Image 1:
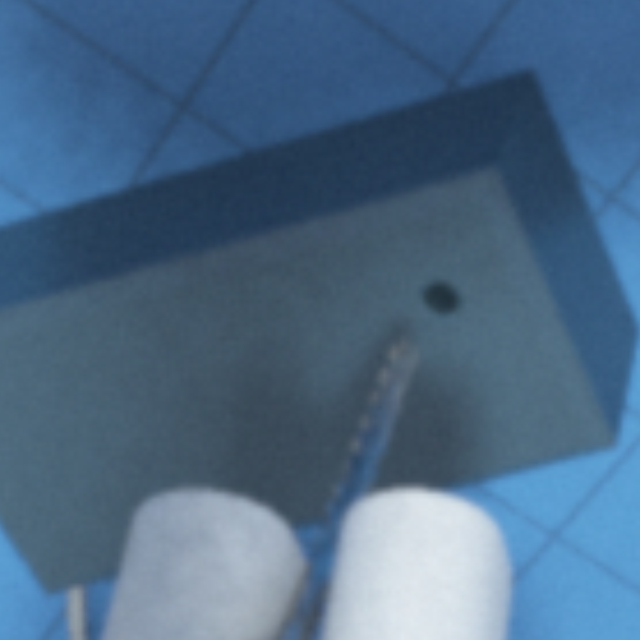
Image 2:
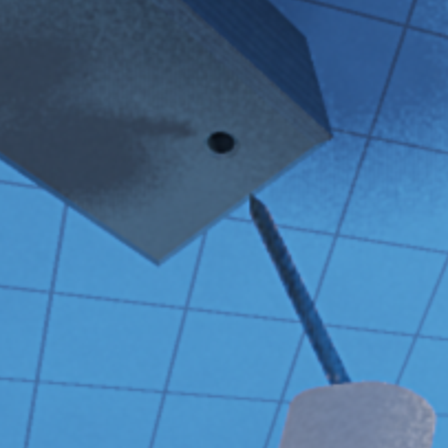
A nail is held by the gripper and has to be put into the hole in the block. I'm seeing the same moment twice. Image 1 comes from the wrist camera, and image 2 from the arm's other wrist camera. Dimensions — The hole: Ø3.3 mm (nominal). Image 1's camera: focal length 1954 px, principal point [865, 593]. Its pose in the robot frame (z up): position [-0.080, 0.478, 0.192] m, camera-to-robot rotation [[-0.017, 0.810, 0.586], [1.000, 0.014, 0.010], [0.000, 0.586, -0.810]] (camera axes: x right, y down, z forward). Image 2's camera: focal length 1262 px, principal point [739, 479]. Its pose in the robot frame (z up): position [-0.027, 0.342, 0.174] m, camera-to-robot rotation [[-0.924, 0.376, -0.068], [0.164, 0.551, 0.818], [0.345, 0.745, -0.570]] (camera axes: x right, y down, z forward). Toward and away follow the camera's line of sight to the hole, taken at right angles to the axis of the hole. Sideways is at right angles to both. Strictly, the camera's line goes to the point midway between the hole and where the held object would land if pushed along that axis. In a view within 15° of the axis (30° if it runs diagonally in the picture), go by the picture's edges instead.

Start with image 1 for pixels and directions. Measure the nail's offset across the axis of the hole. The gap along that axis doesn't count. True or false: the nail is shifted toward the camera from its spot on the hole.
True
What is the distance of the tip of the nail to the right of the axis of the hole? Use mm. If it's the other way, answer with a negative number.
-1
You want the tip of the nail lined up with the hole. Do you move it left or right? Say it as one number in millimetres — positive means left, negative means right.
-1
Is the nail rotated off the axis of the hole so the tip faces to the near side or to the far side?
Far side
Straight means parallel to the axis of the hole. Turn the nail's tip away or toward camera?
toward
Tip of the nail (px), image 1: [409, 339]
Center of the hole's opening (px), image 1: [439, 301]
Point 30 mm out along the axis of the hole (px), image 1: [375, 472]
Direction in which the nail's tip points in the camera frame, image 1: [-0.07, -0.47, 0.88]
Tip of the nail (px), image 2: [250, 193]
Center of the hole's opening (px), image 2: [221, 145]
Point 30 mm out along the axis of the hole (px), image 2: [250, 300]
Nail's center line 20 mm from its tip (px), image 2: [300, 299]
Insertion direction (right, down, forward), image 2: [-0.35, -0.75, 0.57]
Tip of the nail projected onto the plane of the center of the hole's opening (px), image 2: [238, 136]
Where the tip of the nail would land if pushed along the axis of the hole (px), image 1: [433, 277]
